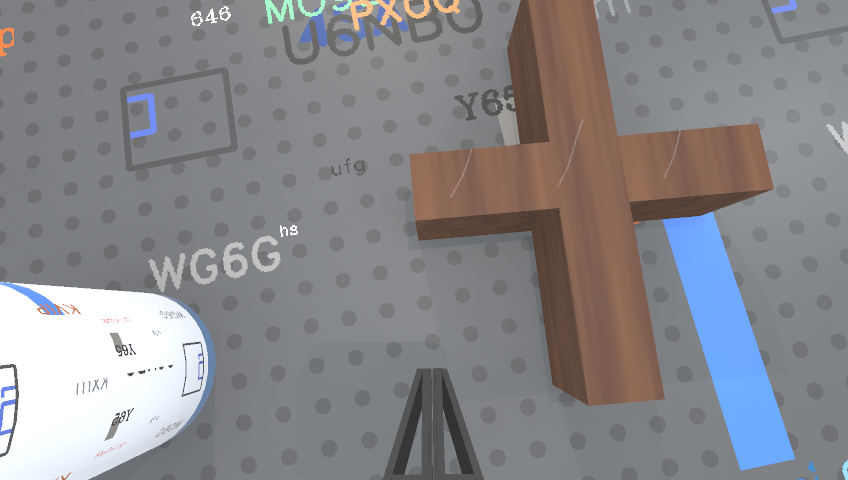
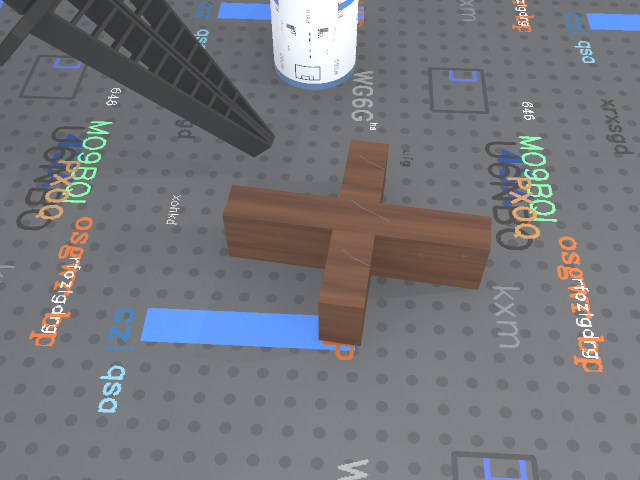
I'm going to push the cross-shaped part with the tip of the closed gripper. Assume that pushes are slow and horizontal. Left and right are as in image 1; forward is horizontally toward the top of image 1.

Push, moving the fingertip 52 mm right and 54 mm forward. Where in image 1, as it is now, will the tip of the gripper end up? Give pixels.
(596, 206)

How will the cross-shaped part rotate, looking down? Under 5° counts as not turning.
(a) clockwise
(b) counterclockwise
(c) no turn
b

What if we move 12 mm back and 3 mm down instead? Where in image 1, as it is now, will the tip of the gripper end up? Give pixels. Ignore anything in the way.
(432, 425)
